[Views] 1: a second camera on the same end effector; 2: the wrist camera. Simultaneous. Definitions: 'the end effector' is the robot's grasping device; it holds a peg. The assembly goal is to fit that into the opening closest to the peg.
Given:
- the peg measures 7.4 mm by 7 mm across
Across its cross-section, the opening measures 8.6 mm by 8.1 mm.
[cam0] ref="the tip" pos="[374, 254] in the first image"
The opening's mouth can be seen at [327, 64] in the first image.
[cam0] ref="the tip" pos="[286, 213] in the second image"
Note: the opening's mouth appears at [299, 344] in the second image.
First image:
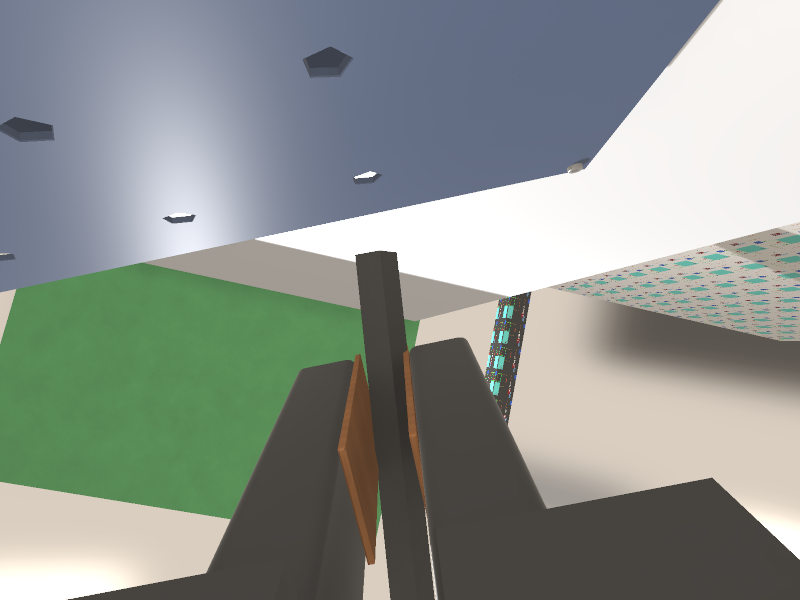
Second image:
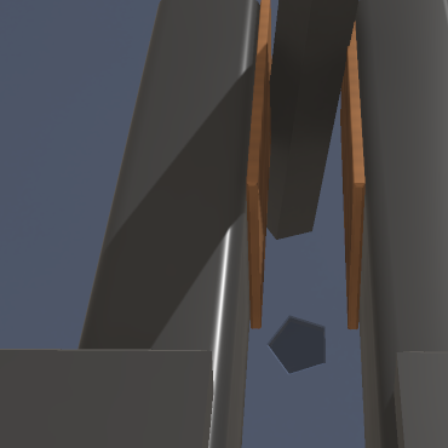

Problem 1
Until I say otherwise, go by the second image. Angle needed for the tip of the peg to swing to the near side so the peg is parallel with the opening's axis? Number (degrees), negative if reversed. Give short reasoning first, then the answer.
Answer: Tip at [286, 213]
30 mm back along its center line: [310, 63]
If it were straight, that would be at [283, 74]
The difference has a component of 11.4 px to the far side
At about 8.23 px/mm, that's 11.4 / 8.23 = 1.4 mm
Its back end leans asin(1.4 / 30) = 3° that way, so its tip points to the near side
Answer: -3
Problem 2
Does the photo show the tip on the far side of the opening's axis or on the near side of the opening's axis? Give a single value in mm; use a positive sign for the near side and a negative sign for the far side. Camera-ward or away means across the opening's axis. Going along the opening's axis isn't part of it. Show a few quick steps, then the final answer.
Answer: The second image: tip at [286, 213], opening at [299, 344]
The first image: tip at [374, 254], opening at [327, 64]
Let g be the gap along the axis, d the offset away from the second image's camera, and s the offset to the right in the second image
s ≈ -1.4 mm
In the second image it looks 15.5 mm out along the axis: 0.35 g + 0.94 d + 0.01 s = 15.5
In the first image it looks 30.7 mm out along the axis: 0.83 g + 0.55 d + 0.06 s = 30.7
Solving: g = 34.7 mm, d = 3.6 mm
Answer: -3.6
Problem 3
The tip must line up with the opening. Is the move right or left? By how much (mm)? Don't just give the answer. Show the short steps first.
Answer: Tip at [286, 213], opening at [299, 344]
Gap along the axis ≈ 34.7 mm
Pushed straight in, it lands at [289, 321]
Its miss has a component of 9.6 px left
Scale that way ≈ 6.79 px/mm
Offset = 9.6 / 6.79 = 1.4 mm
Answer: 1.4 mm right
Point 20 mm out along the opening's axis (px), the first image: [347, 169]
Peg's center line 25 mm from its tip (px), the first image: [389, 398]
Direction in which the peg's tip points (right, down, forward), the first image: [-0.11, -0.99, 0.08]
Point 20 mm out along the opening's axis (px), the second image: [298, 289]
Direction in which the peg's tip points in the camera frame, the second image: [-0.10, 0.60, 0.79]
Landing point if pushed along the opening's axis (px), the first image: [339, 73]
